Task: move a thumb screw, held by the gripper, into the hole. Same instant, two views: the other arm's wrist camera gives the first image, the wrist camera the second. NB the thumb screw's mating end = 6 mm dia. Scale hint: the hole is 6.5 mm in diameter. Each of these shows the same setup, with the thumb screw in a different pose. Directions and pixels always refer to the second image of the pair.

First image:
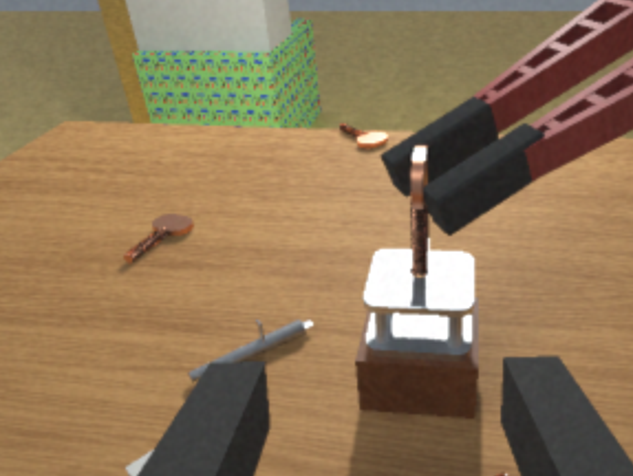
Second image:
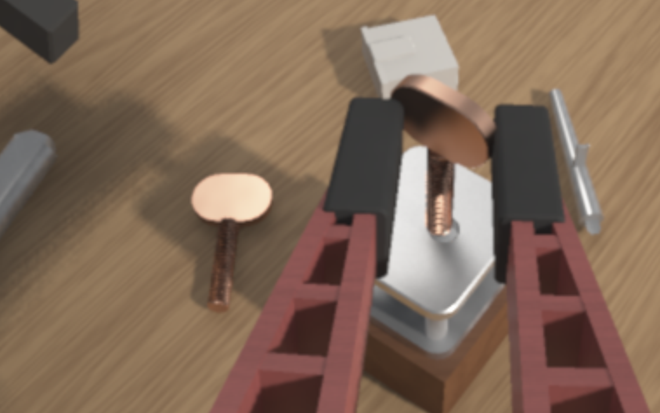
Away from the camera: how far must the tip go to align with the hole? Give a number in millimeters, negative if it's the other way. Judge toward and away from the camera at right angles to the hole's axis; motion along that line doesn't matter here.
-0.4
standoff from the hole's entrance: 0.9 mm

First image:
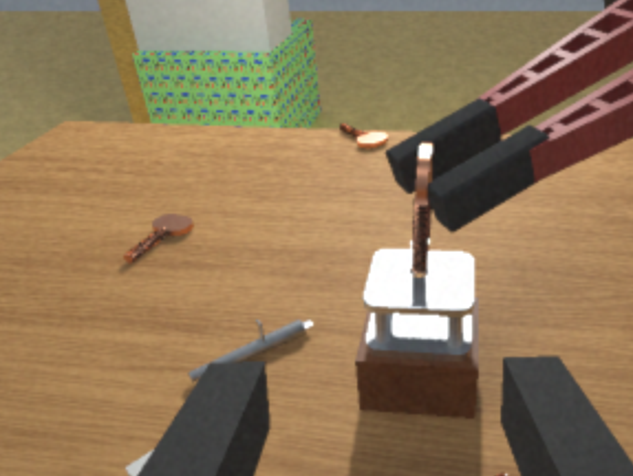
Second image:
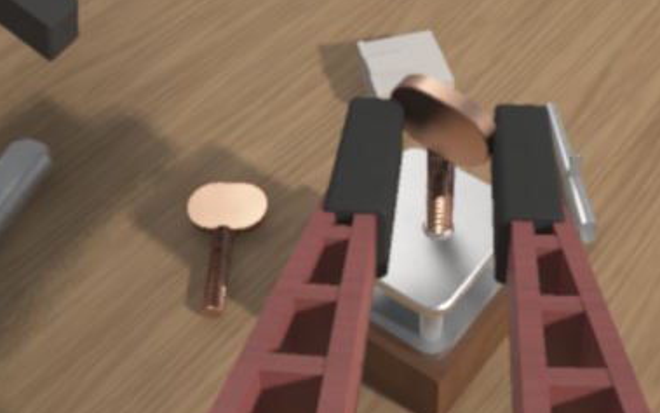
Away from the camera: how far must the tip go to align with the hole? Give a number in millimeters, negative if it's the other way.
0.0
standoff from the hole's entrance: 1.0 mm
